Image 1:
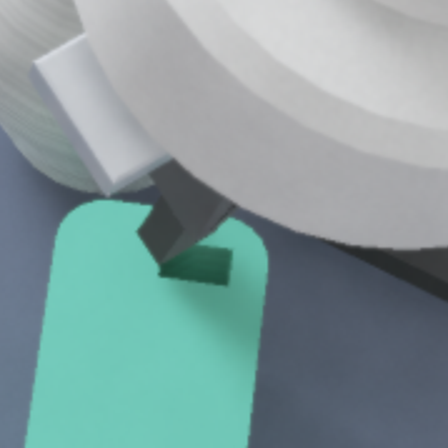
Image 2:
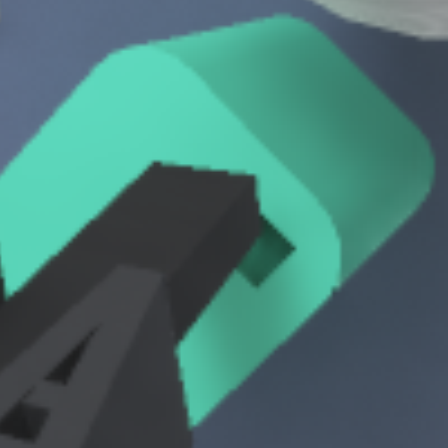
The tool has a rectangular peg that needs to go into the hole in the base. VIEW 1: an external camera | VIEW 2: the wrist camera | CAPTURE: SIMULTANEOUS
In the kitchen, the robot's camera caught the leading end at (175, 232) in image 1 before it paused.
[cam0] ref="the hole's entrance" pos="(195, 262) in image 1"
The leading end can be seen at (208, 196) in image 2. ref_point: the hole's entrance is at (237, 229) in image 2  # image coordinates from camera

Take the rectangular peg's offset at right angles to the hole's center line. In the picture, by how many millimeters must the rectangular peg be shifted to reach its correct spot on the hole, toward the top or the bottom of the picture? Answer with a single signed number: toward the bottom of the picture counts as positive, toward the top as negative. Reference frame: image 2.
+4 mm

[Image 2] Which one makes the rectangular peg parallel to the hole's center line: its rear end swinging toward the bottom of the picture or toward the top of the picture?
up

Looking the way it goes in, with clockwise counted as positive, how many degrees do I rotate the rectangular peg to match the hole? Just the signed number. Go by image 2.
+42

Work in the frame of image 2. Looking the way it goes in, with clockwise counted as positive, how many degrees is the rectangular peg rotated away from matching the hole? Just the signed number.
-42
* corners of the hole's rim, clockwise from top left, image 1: (162, 239), (233, 249), (228, 286), (157, 276)
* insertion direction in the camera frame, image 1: [-0.01, 0.43, 0.90]
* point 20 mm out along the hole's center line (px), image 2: (156, 282)
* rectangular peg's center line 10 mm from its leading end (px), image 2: (168, 240)
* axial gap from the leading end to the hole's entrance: 5 mm
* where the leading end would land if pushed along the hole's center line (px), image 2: (224, 187)
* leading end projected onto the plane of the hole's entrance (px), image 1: (172, 245)

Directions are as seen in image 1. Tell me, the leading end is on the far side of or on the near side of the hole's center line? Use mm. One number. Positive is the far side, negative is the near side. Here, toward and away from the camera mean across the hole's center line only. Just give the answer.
2
